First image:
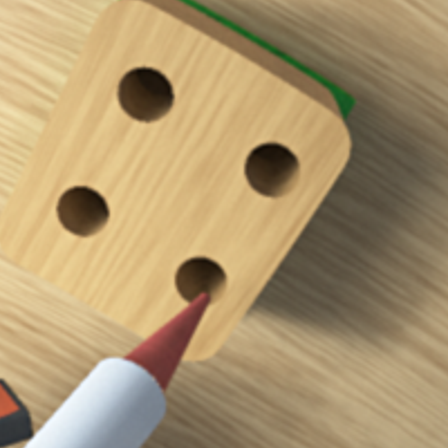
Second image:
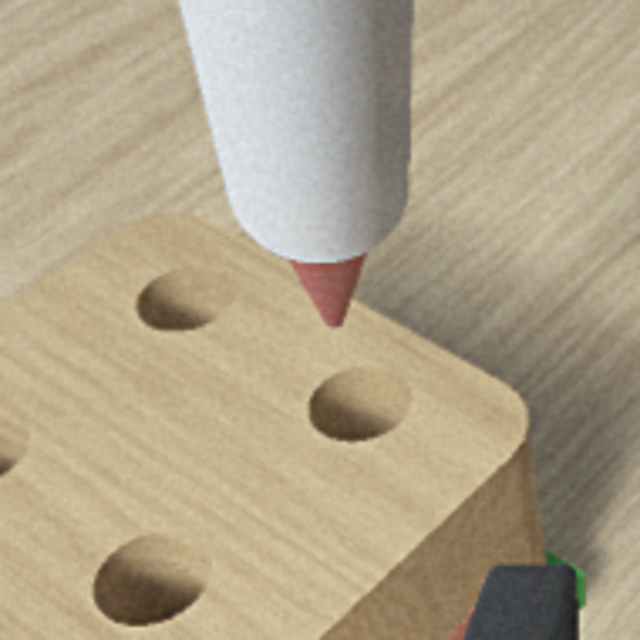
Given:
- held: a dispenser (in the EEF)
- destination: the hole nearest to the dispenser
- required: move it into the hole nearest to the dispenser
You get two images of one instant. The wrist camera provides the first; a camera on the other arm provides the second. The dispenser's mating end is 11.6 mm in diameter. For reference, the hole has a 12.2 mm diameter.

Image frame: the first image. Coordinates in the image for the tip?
(206, 297)
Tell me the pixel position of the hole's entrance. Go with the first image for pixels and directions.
(201, 281)
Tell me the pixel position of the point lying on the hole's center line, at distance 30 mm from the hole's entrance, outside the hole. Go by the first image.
(188, 340)
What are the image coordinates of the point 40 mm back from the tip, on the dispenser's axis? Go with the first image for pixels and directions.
(109, 417)
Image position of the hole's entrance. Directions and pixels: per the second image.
(360, 403)
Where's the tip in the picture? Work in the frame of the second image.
(334, 318)
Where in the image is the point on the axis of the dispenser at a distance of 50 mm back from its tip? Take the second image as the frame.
(307, 74)
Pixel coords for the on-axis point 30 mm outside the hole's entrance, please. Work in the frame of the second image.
(306, 201)
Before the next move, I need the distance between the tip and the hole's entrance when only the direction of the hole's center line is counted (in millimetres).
12 mm
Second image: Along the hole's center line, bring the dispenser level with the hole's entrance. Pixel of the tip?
(353, 389)
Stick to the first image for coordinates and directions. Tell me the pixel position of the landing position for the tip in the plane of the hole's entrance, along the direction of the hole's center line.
(210, 276)
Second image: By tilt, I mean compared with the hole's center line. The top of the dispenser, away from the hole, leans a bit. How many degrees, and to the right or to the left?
3° to the right
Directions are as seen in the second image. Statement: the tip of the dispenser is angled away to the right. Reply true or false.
false
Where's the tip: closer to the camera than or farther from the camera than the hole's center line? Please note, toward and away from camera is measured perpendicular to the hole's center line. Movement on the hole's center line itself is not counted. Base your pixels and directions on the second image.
farther
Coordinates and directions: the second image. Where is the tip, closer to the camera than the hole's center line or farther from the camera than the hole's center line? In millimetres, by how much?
farther, 2 mm
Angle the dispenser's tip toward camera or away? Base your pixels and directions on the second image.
toward
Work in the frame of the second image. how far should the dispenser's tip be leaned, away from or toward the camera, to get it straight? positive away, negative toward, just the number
-26°
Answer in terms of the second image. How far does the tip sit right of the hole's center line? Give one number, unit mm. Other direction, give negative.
0
